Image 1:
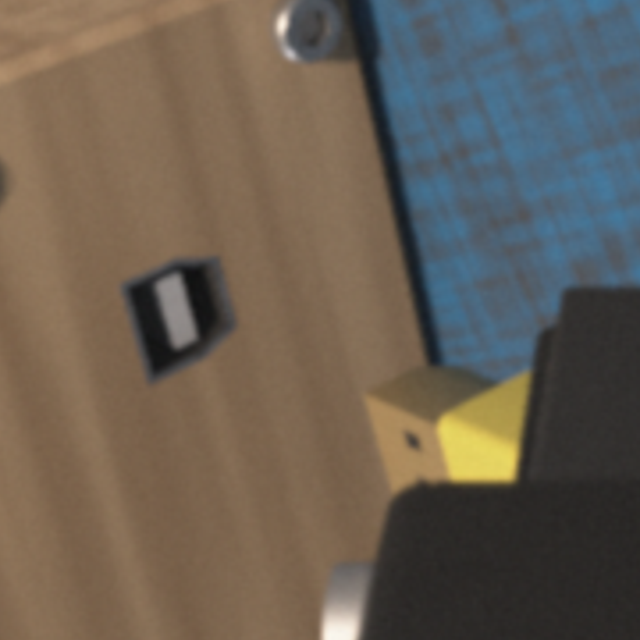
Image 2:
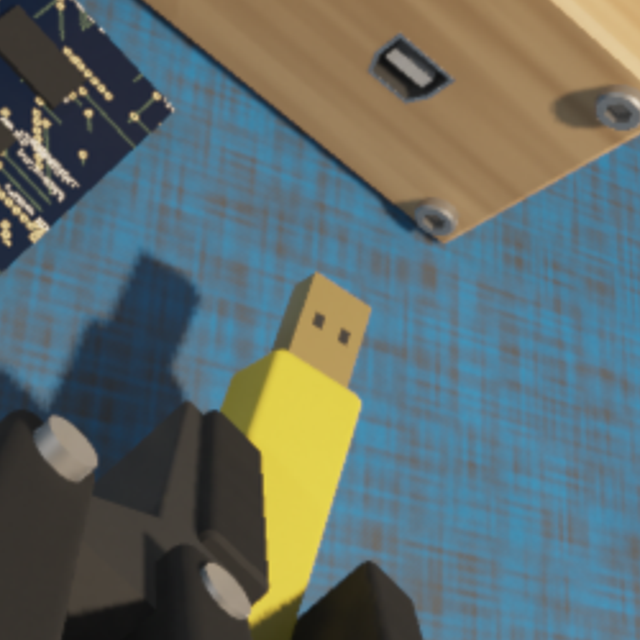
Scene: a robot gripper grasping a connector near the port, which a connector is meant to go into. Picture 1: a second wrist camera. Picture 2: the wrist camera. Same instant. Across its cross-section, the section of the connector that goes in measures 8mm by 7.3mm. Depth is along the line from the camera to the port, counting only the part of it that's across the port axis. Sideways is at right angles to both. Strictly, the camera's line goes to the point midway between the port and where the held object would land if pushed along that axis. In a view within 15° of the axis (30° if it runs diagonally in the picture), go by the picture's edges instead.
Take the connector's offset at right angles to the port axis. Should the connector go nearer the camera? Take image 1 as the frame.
No
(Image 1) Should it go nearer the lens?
No
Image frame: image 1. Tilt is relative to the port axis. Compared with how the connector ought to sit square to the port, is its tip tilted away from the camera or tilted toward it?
Away from the camera
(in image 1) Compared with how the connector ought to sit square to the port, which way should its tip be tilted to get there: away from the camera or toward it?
Toward it
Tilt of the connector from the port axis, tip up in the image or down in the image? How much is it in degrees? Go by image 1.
2° down
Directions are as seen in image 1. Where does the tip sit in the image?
[420, 421]
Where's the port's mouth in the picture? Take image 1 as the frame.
[181, 313]
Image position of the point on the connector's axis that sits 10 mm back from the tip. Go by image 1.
[498, 455]
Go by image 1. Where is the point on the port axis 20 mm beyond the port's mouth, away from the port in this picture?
[310, 382]
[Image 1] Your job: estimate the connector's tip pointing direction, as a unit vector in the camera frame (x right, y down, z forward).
[-0.64, -0.15, 0.75]
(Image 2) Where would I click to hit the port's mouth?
[407, 72]
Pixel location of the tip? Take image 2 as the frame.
[326, 299]
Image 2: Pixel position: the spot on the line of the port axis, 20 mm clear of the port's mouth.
[353, 180]
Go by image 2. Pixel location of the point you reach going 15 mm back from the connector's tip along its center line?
[289, 408]
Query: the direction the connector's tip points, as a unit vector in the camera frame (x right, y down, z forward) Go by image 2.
[0.30, -0.78, 0.55]
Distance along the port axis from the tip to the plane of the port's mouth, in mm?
37.3 mm
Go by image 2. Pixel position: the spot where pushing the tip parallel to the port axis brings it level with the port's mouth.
[429, 84]
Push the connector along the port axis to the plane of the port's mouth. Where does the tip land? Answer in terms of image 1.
[161, 284]
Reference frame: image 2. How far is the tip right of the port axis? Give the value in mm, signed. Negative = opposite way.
+3.3
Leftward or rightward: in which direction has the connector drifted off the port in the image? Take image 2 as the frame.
Rightward
